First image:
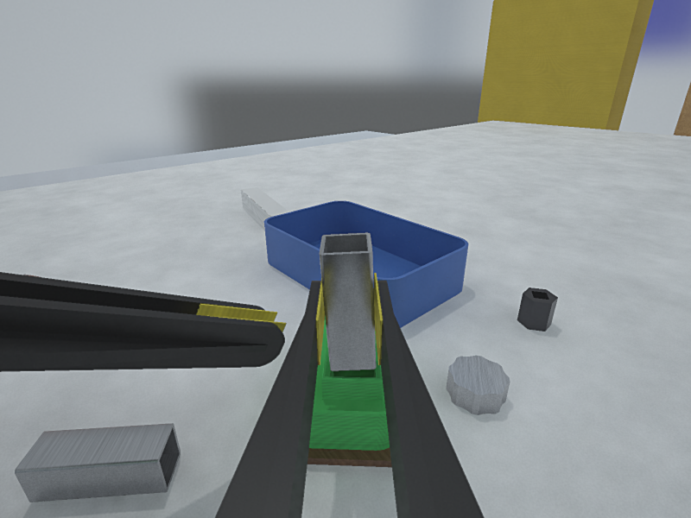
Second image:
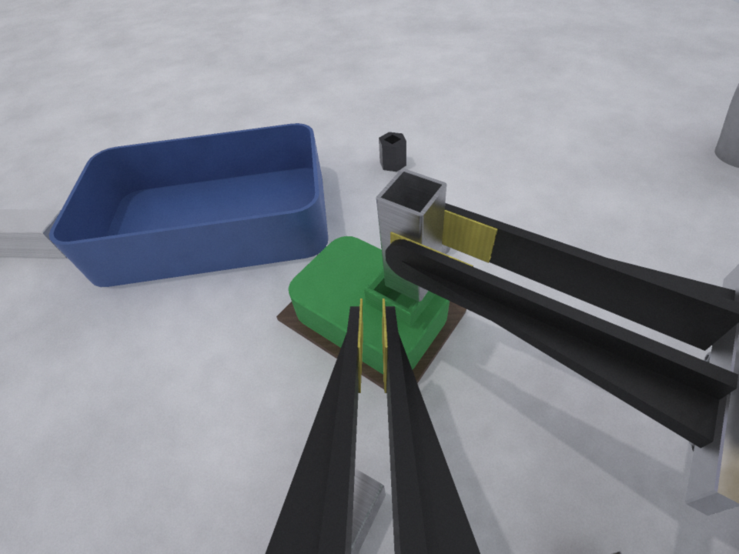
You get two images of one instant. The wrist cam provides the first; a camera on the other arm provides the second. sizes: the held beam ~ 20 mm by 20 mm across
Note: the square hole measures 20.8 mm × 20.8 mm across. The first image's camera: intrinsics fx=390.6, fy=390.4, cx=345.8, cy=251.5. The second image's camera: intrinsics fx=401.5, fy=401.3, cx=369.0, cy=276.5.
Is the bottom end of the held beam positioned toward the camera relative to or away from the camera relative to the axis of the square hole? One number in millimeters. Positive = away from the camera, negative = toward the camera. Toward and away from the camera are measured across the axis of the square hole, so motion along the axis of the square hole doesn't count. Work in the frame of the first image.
-5.9
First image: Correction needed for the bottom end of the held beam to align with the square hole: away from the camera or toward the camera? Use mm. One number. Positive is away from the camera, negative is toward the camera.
5.9
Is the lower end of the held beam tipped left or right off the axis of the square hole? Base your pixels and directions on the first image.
Right
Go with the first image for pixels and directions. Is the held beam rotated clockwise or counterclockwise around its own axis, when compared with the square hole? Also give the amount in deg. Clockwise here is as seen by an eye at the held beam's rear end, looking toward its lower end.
2 degrees counterclockwise
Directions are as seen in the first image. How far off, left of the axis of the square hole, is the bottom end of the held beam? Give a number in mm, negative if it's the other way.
0.2
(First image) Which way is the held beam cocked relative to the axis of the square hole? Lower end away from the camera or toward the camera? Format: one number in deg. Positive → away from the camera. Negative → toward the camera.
0
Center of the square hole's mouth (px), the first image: [353, 358]
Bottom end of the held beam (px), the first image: [352, 354]
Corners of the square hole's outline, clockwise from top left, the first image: [332, 344], [374, 345], [375, 374], [329, 373]
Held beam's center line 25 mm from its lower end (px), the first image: [349, 307]
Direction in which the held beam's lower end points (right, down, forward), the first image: [0.06, 0.91, 0.41]
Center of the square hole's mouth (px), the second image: [402, 282]
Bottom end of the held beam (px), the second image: [412, 278]
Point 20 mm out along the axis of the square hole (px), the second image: [401, 255]
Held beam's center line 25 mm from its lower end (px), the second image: [412, 244]
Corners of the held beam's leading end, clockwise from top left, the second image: [405, 256], [440, 272], [420, 302], [383, 284]
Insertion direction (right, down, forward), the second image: [0.06, 0.63, 0.77]
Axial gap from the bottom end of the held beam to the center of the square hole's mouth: 7.2 mm
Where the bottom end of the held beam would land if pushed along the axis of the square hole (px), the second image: [412, 287]
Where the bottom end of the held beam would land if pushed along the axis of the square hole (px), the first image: [352, 367]
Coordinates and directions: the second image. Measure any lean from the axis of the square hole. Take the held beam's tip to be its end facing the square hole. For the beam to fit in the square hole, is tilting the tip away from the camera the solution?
No
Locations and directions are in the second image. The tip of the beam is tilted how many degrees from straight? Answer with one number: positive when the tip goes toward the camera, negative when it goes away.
-3°
